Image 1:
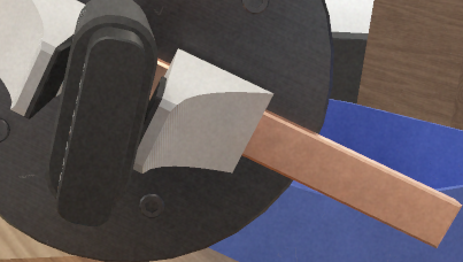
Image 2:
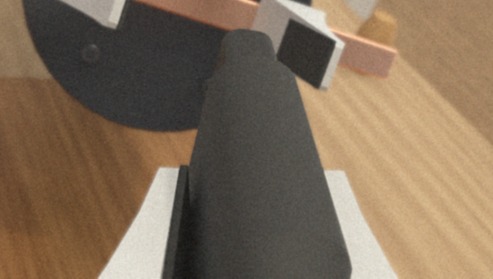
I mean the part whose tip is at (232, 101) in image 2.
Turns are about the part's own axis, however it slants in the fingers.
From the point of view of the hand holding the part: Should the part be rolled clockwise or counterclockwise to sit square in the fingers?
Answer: counterclockwise

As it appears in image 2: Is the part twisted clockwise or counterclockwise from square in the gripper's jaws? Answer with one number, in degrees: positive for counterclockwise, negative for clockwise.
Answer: -13

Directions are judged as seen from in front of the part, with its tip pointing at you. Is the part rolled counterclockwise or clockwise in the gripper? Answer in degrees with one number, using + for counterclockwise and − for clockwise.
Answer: 13
